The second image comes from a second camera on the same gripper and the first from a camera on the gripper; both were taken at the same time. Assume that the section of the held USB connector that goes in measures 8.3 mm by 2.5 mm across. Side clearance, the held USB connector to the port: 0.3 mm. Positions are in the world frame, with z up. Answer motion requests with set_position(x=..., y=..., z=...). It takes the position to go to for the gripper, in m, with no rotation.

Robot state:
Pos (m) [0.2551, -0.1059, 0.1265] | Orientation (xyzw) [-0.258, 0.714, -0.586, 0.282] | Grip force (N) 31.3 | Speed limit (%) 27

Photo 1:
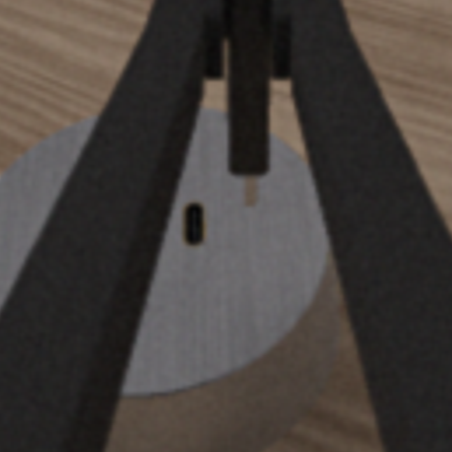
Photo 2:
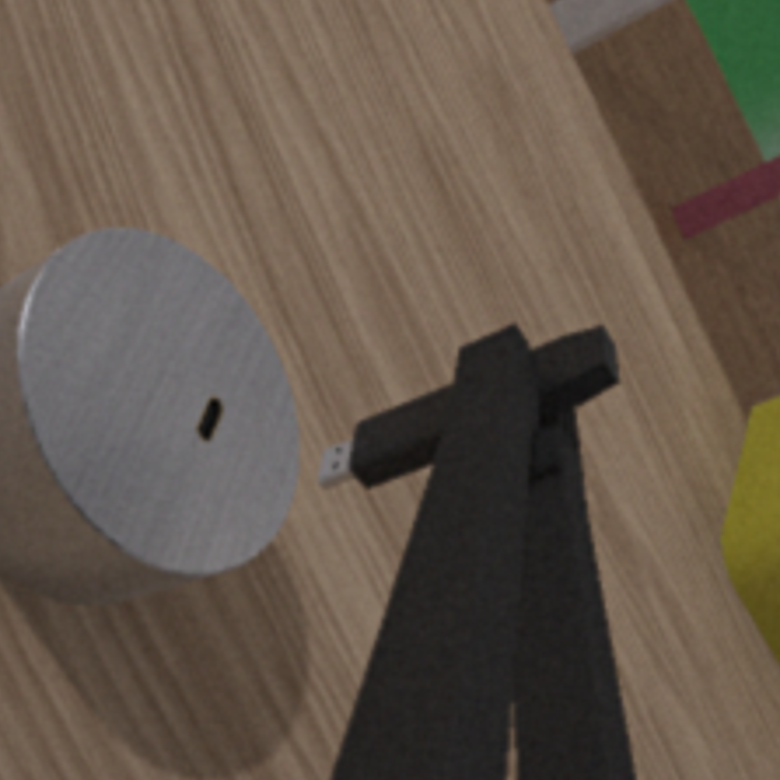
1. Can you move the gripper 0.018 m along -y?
set_position(x=0.2551, y=-0.1239, z=0.1265)
